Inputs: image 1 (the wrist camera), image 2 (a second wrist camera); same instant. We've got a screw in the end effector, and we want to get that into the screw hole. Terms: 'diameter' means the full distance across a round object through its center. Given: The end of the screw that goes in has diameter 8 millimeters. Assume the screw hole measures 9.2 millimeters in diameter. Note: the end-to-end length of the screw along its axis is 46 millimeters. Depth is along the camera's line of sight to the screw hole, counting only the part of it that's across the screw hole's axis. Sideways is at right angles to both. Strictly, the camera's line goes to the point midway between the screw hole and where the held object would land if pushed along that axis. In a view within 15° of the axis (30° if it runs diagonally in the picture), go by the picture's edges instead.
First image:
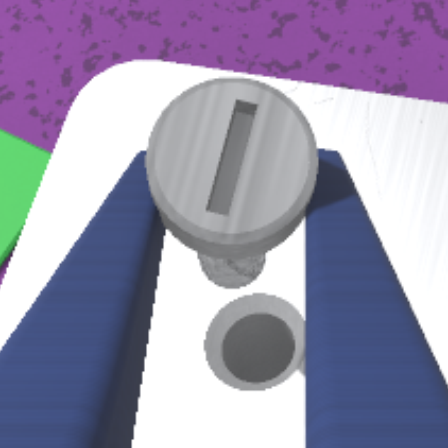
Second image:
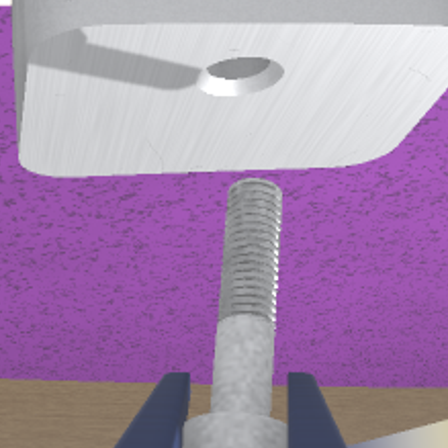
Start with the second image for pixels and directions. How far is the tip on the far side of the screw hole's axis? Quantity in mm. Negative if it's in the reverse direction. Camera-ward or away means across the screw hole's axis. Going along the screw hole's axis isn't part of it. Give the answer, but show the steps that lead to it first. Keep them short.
The second image: tip at [255, 192], screw hole at [239, 77]
The first image: tip at [232, 256], screw hole at [255, 341]
Let g be the gap along the axis, d the offset away from the second image's camera, and s the offset to the right in the second image
s ≈ 0.1 mm
In the second image it looks 16.7 mm out along the axis: 0.91 g + 0.42 d = 16.7
In the first image it looks 10.0 mm out along the axis: 0.43 g + 0.85 d + 0.31 s = 10.0
Solving: g = 16.9 mm, d = 3.2 mm
So: 3.2
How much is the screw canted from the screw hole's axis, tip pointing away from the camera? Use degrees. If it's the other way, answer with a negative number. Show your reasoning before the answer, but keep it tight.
If it were straight, the screw would be seen about 71° from end-on
It's seen about 55° from end-on
Its back end leans 71 - 55 = 16° closer to the camera, so its tip points farther from the camera
So: 16
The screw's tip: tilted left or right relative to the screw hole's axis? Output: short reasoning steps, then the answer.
Tip at [255, 192]
30 mm back along its center line: [242, 381]
If it were straight, that would be at [282, 398]
The difference has a component of 37.0 px left
At about 7.49 px/mm, that's 37.0 / 7.49 = 4.9 mm
Its back end leans asin(4.9 / 30) = 9° that way, so its tip points right
So: Right
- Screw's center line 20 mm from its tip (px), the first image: [232, 219]
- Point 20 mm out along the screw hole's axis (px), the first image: [228, 269]
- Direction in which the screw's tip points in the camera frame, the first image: [-0.04, 0.32, 0.94]
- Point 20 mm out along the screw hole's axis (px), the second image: [256, 205]
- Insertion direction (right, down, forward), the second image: [-0.13, -0.96, 0.25]
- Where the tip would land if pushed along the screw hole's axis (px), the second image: [241, 86]
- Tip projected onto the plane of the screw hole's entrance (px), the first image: [255, 317]
